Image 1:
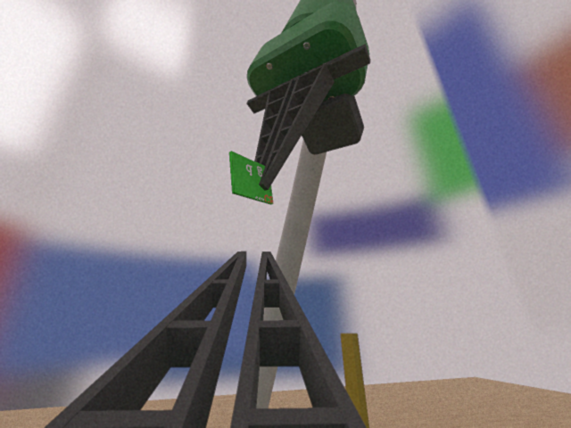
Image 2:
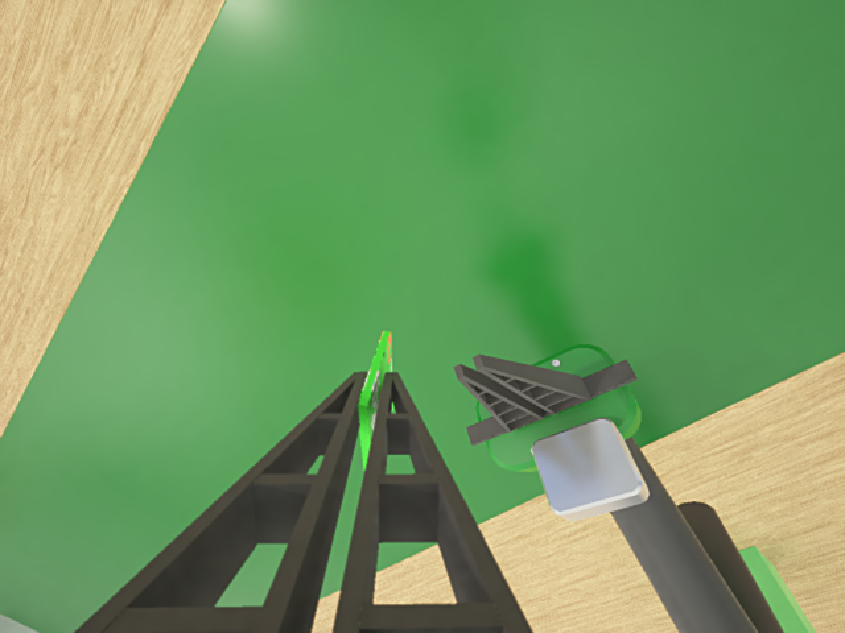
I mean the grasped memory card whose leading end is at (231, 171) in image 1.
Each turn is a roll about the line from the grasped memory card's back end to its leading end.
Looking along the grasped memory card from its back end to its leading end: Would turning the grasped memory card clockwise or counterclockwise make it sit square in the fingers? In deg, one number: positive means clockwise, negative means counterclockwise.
-9
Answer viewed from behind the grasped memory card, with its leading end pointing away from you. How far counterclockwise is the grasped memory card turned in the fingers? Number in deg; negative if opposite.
-9
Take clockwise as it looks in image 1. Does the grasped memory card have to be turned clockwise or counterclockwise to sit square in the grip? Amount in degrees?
clockwise, 9°
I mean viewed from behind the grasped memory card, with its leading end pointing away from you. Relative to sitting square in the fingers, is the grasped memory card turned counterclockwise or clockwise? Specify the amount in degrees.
clockwise, 9°
